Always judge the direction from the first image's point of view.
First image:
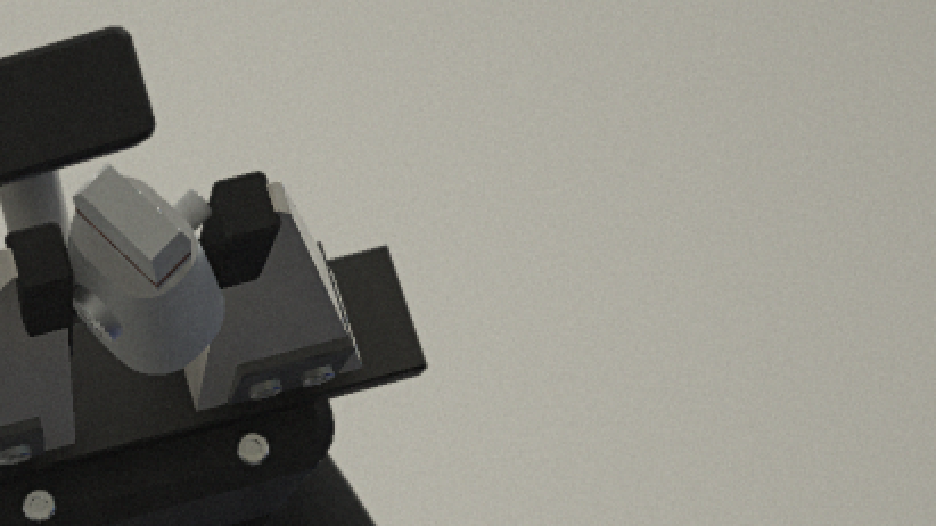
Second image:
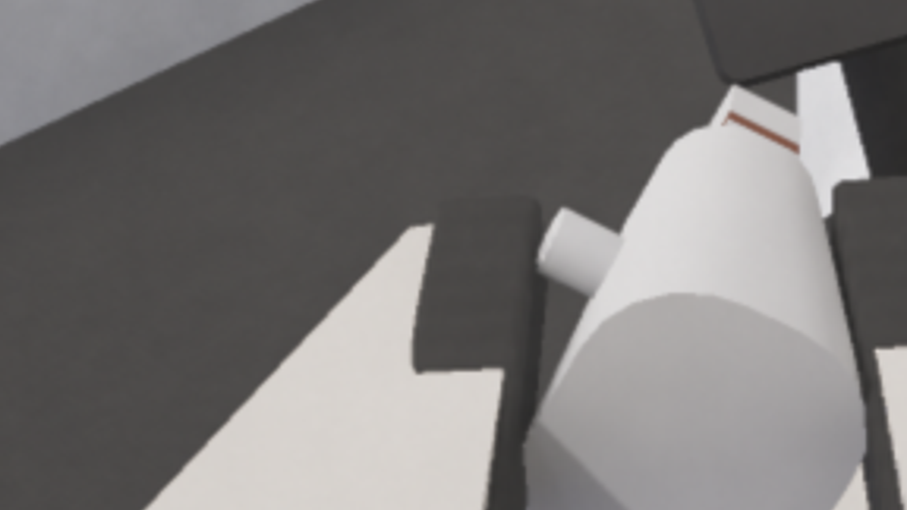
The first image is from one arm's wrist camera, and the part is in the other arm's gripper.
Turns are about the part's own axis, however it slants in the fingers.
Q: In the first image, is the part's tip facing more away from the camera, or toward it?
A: toward
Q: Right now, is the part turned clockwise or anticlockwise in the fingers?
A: anticlockwise
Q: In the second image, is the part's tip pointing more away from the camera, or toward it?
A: away
